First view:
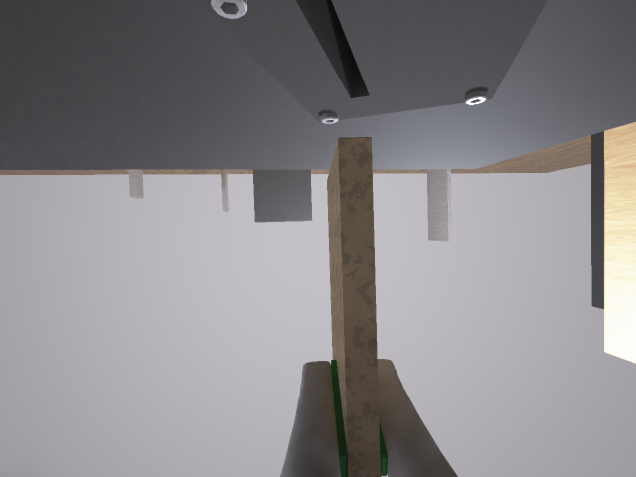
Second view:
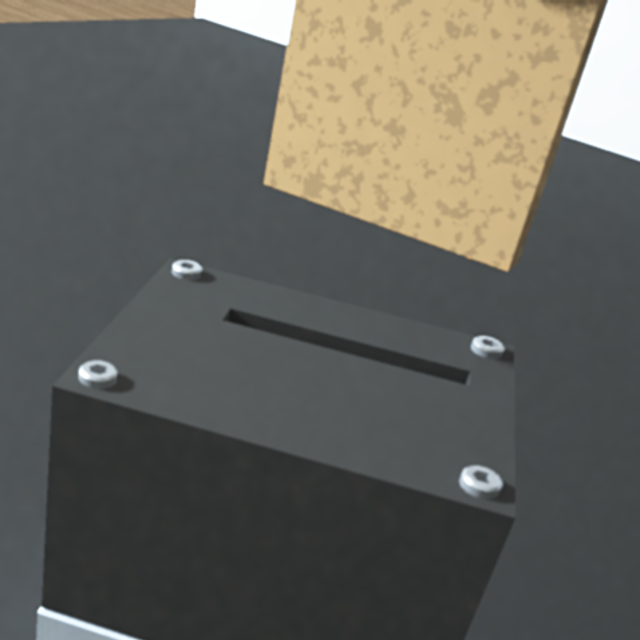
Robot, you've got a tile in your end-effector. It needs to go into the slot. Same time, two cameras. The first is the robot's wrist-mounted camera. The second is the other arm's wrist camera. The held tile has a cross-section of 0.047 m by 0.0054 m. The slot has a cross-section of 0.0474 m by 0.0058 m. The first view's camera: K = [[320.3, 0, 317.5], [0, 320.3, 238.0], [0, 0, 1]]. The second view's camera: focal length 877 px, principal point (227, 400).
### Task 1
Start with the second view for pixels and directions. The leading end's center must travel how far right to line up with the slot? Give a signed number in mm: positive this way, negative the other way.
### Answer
-1

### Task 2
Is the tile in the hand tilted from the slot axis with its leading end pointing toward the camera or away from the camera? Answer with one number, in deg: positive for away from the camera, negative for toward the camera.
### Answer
0

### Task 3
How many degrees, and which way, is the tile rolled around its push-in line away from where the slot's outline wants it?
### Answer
18° clockwise.

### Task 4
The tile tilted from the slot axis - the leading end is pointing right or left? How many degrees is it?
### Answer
0 degrees
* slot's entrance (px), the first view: (341, 59)
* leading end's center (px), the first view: (342, 164)
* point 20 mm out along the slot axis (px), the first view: (344, 144)
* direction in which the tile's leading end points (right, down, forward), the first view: [-0.03, -1.00, -0.04]
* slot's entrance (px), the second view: (345, 345)
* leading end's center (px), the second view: (384, 222)
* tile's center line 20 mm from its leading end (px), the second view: (413, 106)
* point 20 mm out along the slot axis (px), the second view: (370, 247)
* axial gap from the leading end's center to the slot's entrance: 25 mm
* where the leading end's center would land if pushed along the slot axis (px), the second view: (352, 346)
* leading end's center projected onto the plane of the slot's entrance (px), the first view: (339, 56)
